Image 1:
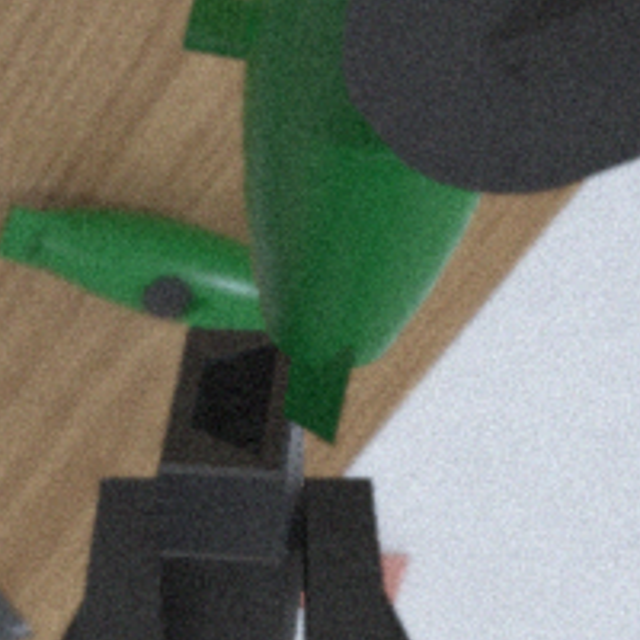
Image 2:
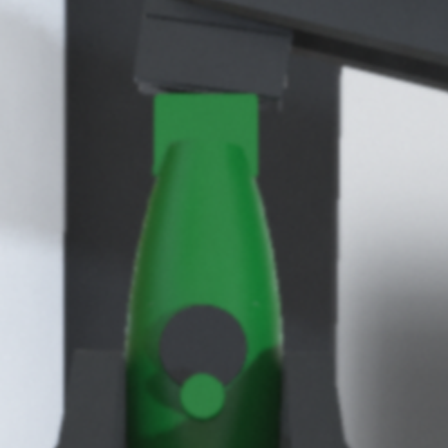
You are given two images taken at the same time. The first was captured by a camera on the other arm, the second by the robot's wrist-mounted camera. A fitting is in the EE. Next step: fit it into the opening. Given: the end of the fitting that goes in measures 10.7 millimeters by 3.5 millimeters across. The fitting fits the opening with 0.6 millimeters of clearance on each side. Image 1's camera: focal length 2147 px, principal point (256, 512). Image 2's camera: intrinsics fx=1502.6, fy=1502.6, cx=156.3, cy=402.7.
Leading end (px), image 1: (314, 386)
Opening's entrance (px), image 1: (233, 395)
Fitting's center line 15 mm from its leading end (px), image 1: (353, 206)
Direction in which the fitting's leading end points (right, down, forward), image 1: [-0.13, 0.66, 0.74]
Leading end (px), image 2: (206, 99)
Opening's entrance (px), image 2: (208, 97)
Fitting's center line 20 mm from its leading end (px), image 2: (204, 286)
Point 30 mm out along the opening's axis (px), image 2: (166, 370)
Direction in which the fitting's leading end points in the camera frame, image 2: [0.01, -0.99, 0.12]
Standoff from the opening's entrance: 1.1 mm
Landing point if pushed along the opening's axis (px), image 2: (207, 88)
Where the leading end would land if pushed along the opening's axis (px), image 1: (314, 400)

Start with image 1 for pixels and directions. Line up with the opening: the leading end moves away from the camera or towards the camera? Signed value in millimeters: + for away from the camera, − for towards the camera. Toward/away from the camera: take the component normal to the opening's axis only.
0.6

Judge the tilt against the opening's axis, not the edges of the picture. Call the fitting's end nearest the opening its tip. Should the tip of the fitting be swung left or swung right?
It should be swung right.

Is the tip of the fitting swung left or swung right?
It's swung left.

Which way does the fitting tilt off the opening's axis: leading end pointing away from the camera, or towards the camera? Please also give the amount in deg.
9° away

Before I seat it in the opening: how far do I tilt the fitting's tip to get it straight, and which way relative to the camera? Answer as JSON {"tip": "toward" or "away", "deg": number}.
{"tip": "toward", "deg": 9}

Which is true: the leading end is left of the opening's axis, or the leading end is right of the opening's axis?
Right

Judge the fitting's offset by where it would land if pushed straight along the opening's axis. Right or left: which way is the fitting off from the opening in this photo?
It's off to the right.
